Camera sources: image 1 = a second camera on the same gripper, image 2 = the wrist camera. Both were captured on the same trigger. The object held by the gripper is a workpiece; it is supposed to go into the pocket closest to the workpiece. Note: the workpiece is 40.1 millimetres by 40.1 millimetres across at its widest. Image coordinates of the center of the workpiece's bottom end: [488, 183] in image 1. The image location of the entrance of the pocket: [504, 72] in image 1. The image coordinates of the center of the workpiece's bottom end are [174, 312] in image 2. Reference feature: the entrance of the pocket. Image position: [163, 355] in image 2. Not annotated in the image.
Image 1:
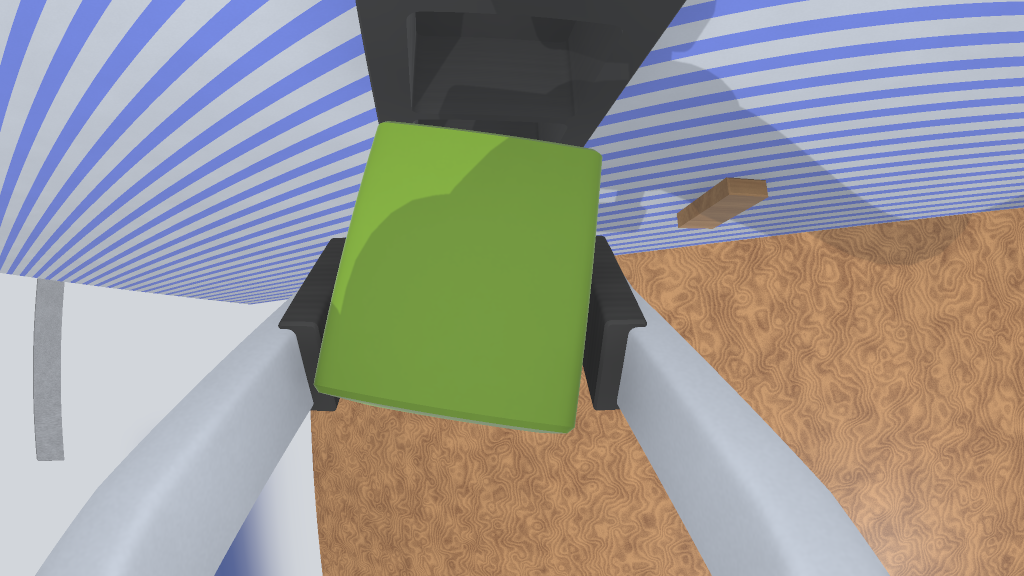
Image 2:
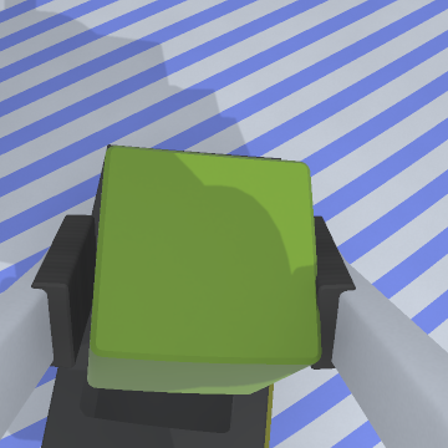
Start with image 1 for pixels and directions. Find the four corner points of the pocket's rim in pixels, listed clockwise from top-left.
[405, 11], [626, 26], [572, 119], [411, 113]

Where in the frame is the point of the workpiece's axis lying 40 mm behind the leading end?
[455, 377]

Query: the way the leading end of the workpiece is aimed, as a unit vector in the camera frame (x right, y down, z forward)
[0.14, -0.95, 0.28]

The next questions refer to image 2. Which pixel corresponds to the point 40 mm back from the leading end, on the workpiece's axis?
[203, 263]

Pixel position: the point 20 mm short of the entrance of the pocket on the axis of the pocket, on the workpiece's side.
[159, 331]

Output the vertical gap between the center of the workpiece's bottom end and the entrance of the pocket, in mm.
24.6 mm

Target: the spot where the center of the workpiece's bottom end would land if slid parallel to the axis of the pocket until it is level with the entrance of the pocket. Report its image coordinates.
[177, 344]

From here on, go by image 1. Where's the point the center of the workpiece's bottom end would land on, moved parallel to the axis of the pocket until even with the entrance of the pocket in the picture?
[487, 80]

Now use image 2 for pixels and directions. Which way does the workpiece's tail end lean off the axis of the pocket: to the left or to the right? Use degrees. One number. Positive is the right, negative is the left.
9

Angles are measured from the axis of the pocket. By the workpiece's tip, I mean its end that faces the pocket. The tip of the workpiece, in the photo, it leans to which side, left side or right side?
left

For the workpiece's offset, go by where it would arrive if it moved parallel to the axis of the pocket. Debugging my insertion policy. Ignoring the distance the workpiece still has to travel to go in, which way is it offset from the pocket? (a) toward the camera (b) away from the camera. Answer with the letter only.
b

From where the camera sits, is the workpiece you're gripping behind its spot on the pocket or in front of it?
Behind

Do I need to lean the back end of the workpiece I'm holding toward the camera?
No.

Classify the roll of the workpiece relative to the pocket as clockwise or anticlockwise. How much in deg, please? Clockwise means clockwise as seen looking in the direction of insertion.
anticlockwise, 6°

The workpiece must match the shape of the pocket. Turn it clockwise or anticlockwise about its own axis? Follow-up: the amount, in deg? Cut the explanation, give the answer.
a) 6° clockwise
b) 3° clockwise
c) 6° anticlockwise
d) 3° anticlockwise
a

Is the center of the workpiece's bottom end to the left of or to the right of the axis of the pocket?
right

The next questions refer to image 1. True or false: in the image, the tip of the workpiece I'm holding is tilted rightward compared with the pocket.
True

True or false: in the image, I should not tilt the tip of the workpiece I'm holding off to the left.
False
